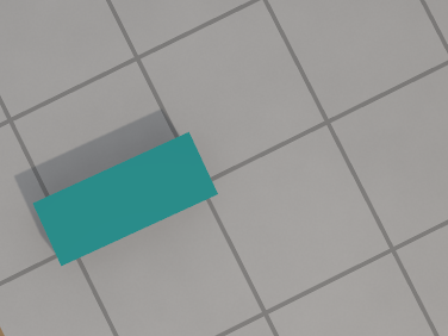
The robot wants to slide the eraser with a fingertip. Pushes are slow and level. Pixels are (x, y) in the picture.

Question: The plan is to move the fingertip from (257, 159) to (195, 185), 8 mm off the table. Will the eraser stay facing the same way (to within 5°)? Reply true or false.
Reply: true
